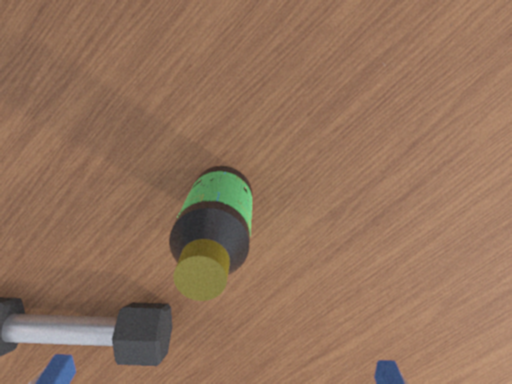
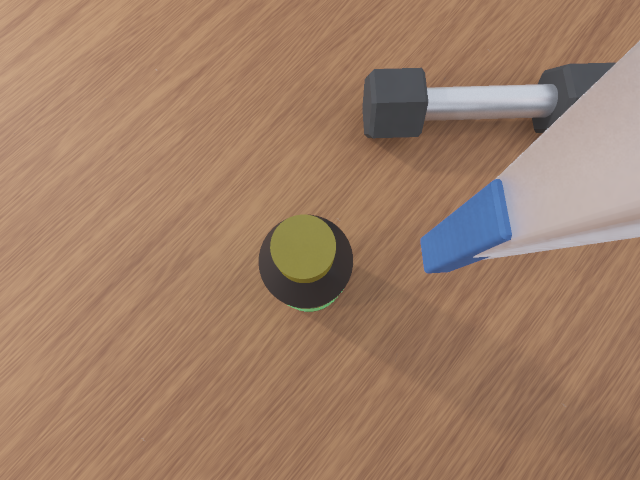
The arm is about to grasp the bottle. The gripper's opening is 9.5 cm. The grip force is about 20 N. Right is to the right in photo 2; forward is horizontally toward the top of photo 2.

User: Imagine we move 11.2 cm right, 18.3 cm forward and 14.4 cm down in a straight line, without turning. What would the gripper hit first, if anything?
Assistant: Nothing
